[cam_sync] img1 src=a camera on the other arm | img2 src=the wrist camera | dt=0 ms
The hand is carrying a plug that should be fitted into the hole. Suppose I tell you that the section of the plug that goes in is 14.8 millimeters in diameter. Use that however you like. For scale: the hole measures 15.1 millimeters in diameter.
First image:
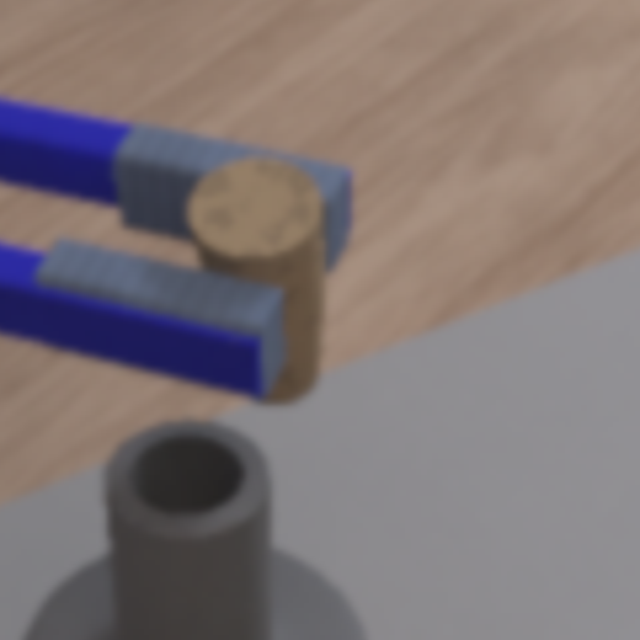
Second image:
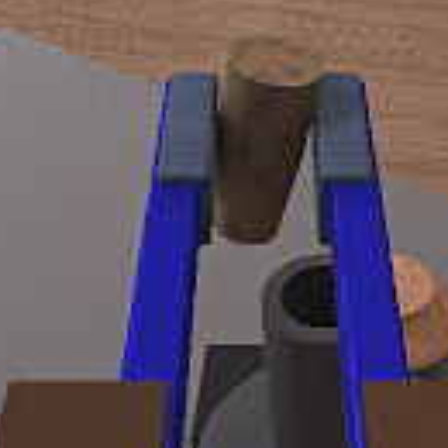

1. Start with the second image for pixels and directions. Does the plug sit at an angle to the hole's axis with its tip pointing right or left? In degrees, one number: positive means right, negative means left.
-12
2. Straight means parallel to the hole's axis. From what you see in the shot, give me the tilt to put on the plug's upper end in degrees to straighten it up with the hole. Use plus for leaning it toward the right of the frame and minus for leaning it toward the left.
-12°
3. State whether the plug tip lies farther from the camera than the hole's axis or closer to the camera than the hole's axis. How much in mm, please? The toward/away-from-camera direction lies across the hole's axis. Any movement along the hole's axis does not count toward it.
farther, 8 mm
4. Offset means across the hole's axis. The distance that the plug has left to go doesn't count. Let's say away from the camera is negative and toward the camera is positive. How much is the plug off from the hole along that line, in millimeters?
-8 mm
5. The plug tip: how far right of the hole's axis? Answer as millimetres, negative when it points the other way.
-13
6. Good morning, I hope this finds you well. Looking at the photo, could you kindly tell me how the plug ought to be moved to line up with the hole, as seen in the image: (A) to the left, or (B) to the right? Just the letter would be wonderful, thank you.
B
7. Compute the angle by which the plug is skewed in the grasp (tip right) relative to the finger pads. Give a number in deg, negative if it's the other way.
-9
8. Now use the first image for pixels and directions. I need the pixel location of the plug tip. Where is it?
(276, 371)
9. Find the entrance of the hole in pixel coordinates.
(186, 474)
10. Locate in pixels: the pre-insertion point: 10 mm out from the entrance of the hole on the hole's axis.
(184, 418)
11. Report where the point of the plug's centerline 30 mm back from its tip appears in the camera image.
(257, 220)
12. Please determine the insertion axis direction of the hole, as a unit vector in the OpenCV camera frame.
[0.02, 0.64, 0.77]
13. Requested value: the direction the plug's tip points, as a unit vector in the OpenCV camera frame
[0.10, 0.47, 0.88]
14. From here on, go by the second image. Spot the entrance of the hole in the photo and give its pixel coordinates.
(324, 295)
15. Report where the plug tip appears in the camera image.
(245, 223)
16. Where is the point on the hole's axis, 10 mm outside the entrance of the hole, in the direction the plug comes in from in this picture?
(322, 247)
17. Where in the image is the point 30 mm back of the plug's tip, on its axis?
(273, 73)
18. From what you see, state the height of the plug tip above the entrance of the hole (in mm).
10 mm
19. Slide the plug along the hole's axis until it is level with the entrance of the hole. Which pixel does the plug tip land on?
(249, 268)
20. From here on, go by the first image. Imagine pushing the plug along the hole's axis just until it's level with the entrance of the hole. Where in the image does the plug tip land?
(276, 425)
